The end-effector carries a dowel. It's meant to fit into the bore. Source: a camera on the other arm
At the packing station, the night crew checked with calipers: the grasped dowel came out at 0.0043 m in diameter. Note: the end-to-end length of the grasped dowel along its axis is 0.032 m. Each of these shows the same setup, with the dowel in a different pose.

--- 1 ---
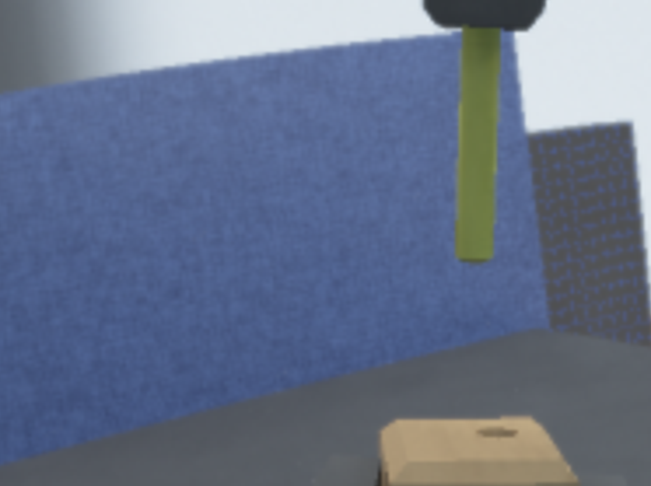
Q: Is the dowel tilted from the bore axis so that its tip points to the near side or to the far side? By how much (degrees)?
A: 2 degrees to the far side

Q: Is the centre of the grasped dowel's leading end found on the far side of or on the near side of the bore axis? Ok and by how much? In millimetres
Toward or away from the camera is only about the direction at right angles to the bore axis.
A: 1 mm to the near side

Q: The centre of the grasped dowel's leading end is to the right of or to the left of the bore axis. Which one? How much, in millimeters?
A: 3 mm left
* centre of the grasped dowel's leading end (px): (473, 261)
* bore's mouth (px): (497, 432)
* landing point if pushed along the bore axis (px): (469, 433)

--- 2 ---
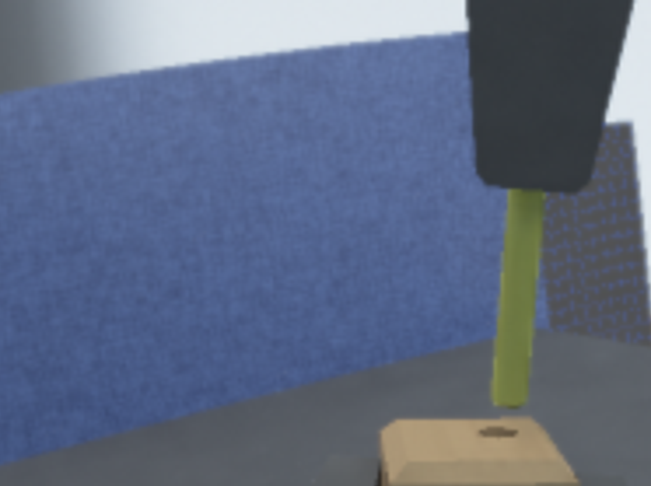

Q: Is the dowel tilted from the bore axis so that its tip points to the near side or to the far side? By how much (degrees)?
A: 0 degrees

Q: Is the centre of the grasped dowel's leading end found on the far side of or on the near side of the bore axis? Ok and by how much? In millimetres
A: 4 mm to the far side

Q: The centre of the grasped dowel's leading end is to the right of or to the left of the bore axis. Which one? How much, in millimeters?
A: 1 mm right
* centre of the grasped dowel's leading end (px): (508, 405)
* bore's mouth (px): (497, 432)
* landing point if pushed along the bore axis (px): (508, 424)

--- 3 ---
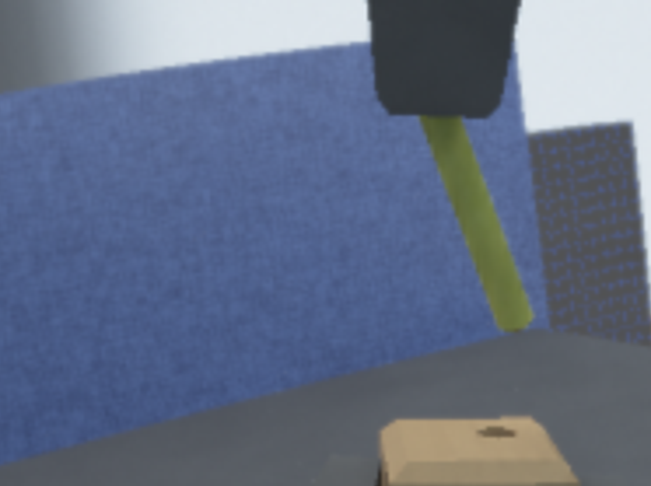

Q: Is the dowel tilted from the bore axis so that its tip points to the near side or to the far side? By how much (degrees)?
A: 15 degrees to the far side

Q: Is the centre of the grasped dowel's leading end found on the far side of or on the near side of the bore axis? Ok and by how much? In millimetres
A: 1 mm to the far side

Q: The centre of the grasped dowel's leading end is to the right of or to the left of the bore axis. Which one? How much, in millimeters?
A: 2 mm right
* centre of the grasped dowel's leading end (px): (517, 325)
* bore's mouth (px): (497, 432)
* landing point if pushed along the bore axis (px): (513, 431)

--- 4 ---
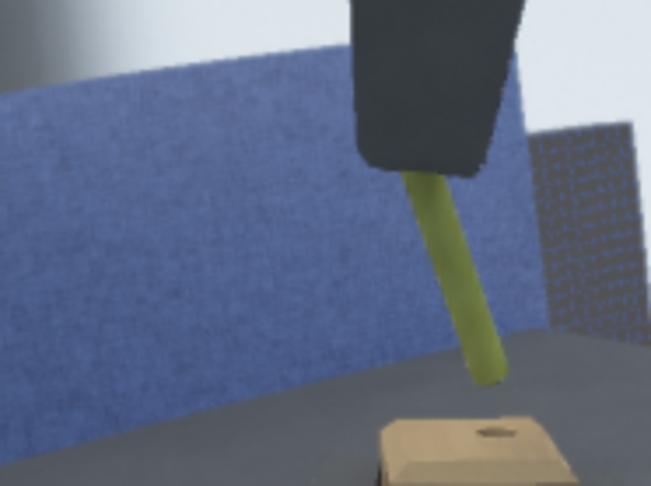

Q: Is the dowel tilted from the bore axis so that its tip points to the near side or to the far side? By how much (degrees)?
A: 19 degrees to the far side

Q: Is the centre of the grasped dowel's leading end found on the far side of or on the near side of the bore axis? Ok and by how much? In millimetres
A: 1 mm to the near side

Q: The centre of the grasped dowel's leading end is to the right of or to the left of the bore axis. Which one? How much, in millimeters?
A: 1 mm left
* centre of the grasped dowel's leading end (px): (492, 378)
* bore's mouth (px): (497, 432)
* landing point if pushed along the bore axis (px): (490, 435)

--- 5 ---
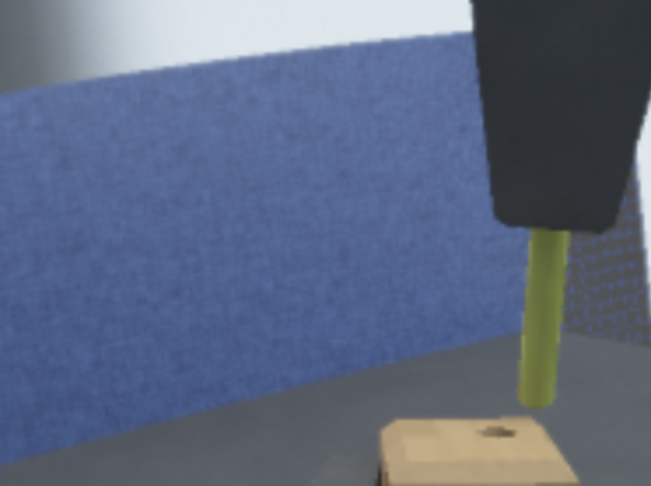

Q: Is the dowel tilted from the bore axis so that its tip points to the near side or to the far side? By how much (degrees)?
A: 20 degrees to the far side

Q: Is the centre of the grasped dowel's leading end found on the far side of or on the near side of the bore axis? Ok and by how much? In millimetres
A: 5 mm to the far side

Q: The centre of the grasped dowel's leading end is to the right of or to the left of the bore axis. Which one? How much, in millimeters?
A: 4 mm right
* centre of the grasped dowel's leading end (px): (535, 401)
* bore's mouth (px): (497, 432)
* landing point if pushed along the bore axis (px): (534, 423)

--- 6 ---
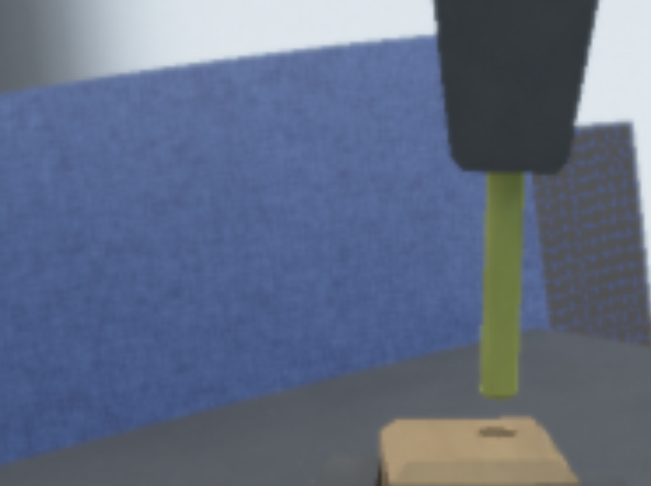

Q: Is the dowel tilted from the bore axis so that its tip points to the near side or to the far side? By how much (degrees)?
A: 0 degrees

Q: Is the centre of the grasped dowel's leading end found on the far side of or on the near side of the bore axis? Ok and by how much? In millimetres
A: 0 mm

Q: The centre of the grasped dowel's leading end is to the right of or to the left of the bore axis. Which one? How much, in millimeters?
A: 0 mm
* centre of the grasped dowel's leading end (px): (498, 396)
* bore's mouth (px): (497, 432)
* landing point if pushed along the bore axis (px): (497, 432)
